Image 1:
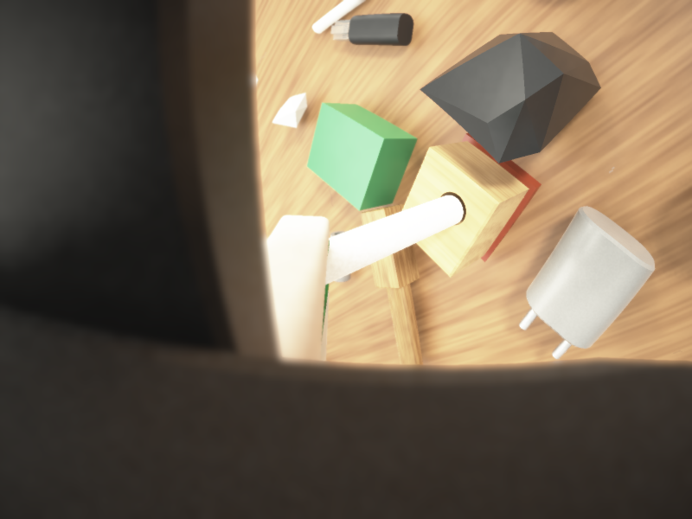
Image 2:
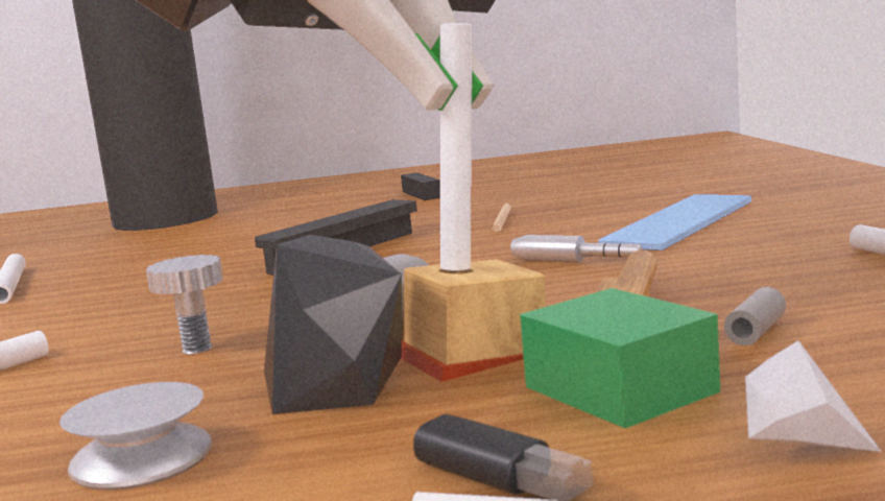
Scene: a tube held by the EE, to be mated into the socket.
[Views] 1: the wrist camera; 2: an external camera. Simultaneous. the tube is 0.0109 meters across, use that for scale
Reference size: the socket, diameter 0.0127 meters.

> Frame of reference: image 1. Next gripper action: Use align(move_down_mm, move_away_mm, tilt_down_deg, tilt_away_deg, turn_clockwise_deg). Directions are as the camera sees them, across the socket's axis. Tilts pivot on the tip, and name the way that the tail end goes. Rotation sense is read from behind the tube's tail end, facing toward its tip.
align(-0.2, 0.2, 0, 0, 0)
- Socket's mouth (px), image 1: (451, 208)
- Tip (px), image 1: (450, 209)
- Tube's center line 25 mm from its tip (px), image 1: (405, 228)
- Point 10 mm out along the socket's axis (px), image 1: (435, 215)
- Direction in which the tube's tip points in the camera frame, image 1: [0.77, -0.33, 0.54]
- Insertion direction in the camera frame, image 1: [0.77, -0.33, 0.54]
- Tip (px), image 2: (455, 267)
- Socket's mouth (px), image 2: (456, 270)
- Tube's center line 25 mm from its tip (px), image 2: (455, 198)
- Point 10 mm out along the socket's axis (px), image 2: (456, 243)
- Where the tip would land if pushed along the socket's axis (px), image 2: (455, 270)
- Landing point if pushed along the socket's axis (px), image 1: (452, 209)
